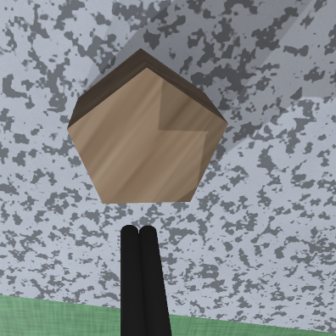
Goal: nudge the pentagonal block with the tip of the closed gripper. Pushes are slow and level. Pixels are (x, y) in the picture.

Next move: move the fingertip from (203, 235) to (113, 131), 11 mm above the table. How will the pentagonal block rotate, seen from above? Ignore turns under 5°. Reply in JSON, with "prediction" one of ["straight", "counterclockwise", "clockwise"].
{"prediction": "clockwise"}
